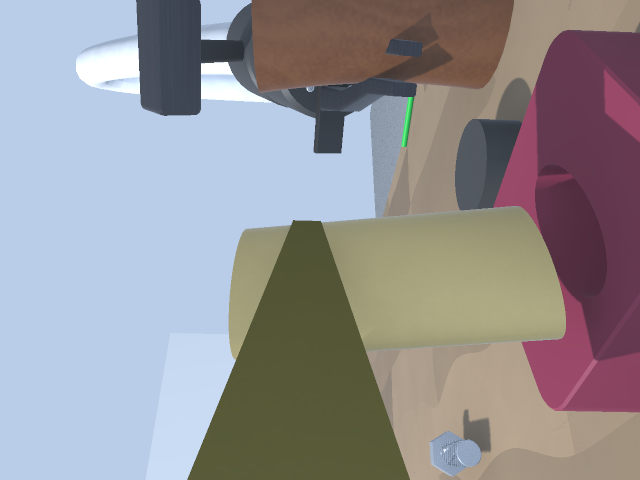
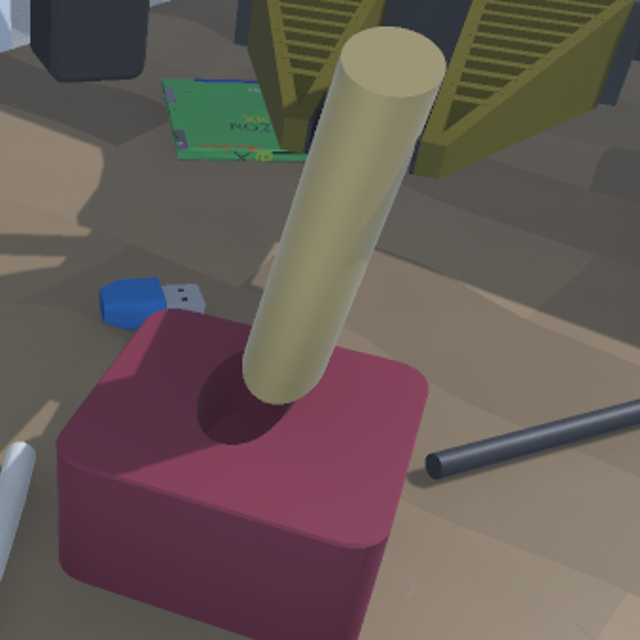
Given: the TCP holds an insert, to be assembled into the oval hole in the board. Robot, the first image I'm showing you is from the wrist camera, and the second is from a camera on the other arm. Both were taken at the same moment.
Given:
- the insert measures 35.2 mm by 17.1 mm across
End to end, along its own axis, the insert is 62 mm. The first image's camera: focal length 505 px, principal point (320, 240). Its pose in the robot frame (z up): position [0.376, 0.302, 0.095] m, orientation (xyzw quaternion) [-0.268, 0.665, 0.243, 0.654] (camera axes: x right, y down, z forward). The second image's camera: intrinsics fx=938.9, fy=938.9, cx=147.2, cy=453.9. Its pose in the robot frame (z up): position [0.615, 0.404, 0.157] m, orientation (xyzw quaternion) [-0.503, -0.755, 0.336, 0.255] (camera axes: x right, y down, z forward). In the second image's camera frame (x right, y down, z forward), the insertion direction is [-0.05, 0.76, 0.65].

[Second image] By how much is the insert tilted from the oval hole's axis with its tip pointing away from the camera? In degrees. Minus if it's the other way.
+2

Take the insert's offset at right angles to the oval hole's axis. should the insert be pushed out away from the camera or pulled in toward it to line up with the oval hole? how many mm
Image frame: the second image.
pulled in toward the camera, 6 mm

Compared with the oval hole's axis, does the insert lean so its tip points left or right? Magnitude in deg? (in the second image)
left, 8 degrees

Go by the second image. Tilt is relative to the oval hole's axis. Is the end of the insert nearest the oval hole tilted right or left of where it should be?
left

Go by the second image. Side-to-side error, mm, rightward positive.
7 mm
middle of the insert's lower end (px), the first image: (534, 266)
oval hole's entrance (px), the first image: (565, 225)
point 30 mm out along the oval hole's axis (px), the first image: (425, 221)
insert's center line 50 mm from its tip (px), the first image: (298, 284)
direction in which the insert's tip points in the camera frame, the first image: [0.99, -0.08, -0.08]
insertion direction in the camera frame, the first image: [1.00, 0.03, 0.03]
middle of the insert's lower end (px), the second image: (286, 355)
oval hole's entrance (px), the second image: (247, 392)
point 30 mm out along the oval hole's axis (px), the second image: (265, 265)
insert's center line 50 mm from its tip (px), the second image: (368, 129)
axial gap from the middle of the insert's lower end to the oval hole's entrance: 0.007 m
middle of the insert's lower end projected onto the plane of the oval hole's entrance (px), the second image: (282, 382)
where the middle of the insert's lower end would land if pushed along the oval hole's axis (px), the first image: (567, 267)
